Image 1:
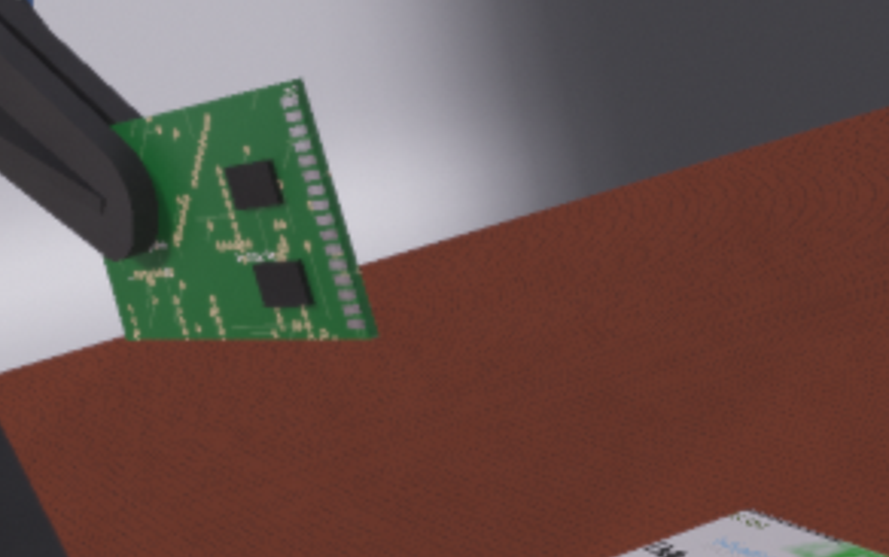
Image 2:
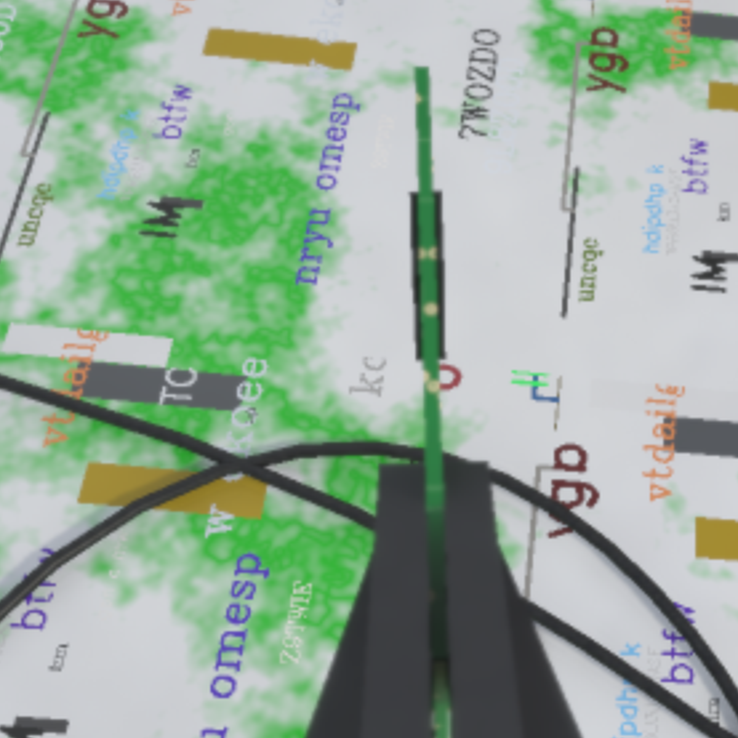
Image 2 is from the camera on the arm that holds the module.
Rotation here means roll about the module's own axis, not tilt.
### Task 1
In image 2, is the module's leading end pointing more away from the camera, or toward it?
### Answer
Away
